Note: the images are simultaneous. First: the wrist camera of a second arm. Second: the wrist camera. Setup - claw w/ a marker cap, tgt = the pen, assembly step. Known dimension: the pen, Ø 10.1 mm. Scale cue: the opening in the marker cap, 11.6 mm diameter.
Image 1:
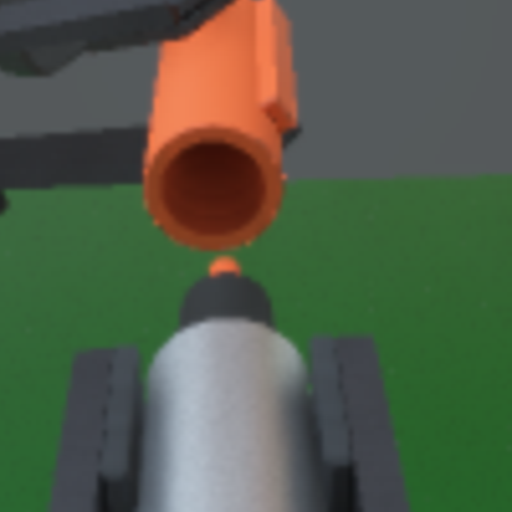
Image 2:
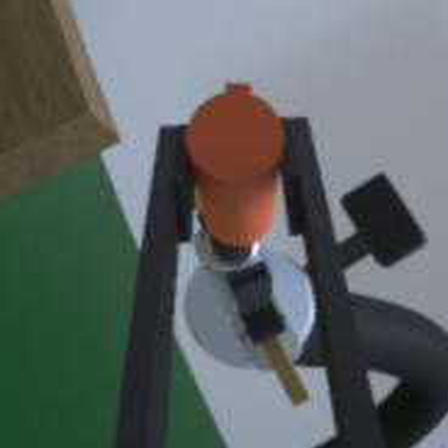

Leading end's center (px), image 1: (213, 189)
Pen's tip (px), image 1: (225, 270)
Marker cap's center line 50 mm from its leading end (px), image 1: (218, 43)
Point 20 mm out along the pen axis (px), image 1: (223, 197)
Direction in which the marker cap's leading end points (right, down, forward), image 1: [0.02, 0.30, -0.95]
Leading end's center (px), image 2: (238, 213)
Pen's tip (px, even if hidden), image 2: (225, 227)
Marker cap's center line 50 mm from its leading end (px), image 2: (235, 138)
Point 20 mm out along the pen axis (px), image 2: (220, 209)
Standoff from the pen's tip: 13.3 mm
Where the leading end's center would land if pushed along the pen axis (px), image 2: (240, 224)
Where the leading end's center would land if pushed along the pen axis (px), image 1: (213, 238)
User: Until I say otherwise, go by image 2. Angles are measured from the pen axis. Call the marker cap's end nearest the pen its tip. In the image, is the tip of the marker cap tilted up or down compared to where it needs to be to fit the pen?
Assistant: down
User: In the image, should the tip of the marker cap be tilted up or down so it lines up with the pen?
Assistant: up
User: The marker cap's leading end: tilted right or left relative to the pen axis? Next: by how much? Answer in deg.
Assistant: Left, 1 deg
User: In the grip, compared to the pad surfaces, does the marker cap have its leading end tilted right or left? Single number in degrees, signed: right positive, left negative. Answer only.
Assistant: -1
